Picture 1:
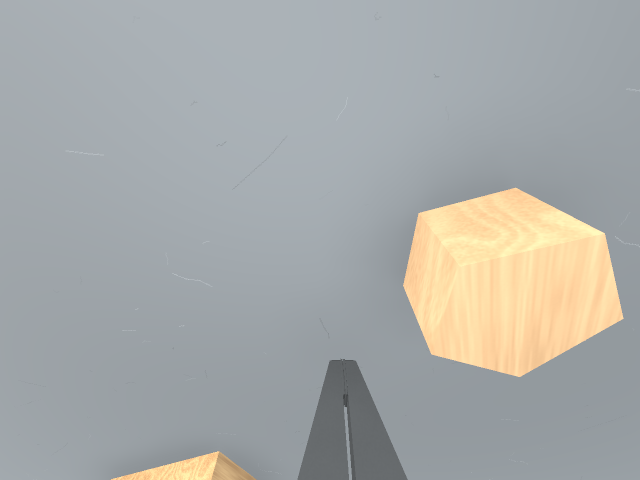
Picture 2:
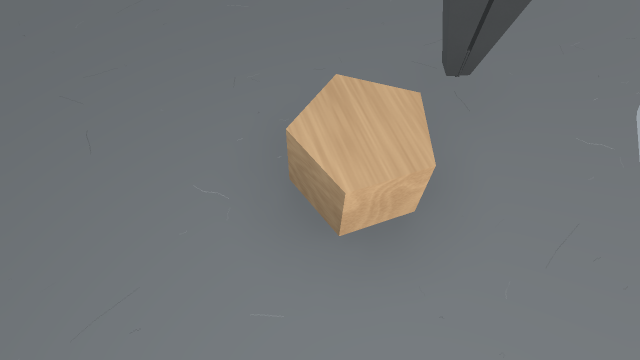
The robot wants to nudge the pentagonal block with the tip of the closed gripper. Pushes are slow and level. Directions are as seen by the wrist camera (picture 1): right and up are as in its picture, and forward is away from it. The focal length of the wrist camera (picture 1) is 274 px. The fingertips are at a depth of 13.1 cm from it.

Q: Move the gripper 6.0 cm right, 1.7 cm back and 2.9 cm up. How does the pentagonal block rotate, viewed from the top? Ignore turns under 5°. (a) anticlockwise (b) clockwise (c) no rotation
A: a

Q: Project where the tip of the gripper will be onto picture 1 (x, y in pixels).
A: (489, 312)

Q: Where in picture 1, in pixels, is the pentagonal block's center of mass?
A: (491, 279)

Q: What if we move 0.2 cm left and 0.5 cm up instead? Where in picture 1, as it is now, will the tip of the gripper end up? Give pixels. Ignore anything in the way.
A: (338, 355)

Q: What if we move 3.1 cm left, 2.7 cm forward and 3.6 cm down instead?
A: (284, 406)
